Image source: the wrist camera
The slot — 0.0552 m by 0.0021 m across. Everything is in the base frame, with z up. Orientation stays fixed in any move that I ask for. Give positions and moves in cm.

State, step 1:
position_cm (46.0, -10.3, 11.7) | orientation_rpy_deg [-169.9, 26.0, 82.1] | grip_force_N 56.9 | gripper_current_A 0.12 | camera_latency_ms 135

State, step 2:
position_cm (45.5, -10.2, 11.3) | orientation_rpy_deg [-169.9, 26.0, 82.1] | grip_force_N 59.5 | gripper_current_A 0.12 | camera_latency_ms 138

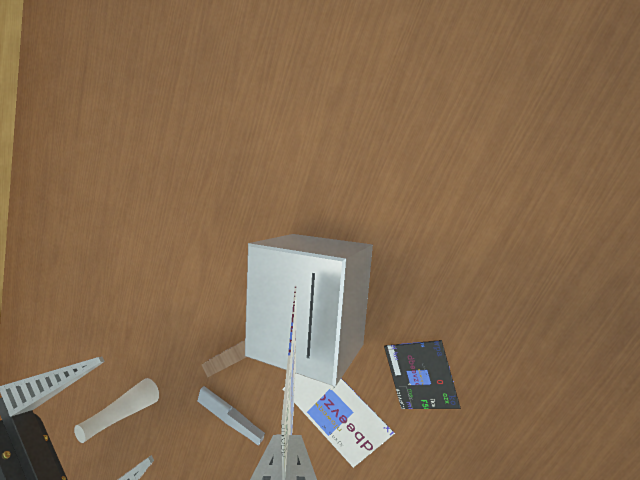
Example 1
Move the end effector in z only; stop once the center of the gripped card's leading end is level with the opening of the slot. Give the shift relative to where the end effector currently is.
(0.0, 0.0, -1.5)
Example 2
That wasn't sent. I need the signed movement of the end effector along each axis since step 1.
(-0.5, 0.1, -0.4)
